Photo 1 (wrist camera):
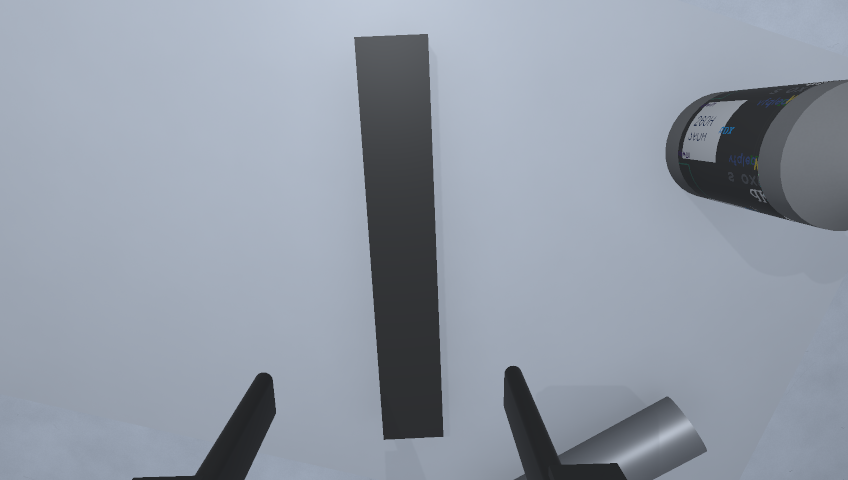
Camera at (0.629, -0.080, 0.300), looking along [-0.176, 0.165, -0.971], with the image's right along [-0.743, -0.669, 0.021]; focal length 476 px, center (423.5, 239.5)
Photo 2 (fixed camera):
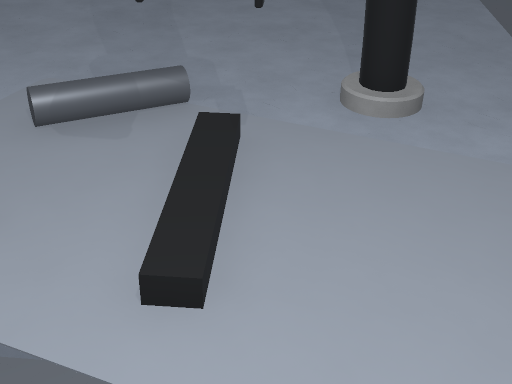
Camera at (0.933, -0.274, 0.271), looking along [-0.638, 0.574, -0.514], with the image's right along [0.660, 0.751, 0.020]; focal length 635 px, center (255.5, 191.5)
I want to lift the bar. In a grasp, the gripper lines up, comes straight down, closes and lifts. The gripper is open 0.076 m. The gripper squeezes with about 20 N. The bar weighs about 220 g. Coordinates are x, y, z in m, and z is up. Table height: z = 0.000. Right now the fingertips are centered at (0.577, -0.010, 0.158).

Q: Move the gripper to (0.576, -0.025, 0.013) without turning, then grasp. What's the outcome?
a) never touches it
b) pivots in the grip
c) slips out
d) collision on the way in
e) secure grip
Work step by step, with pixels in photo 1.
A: Open fingertips: (357, 251) and (479, 248)
Their height above the table: 0.013 m
Way in: clear.
The fingers overlap it by 0.011 m from their tips.
Width at the pads: 0.039 m
Once gripped, the pads press on it head-on.
Weight: about 220 g
Center of mass: (403, 252), 0.002 m horizontally from the middle of where it's gripped
The pads can hold that.
Answer: e

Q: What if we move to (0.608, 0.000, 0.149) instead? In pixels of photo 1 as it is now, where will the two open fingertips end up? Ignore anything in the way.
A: (193, 344) and (415, 339)

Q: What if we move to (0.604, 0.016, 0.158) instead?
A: (164, 400) and (393, 393)

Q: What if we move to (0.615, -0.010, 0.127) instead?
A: (219, 290) and (418, 285)

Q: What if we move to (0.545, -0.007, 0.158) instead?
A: (344, 454) and (564, 448)
